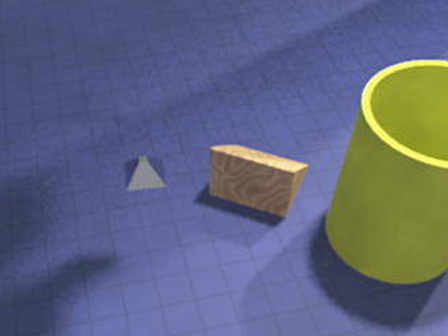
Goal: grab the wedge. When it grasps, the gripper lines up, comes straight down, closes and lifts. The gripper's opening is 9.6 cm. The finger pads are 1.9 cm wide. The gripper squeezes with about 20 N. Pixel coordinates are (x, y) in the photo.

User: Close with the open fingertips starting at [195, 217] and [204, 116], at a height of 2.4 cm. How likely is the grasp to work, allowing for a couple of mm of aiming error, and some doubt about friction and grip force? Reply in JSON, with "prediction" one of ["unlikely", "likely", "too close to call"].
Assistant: {"prediction": "unlikely"}
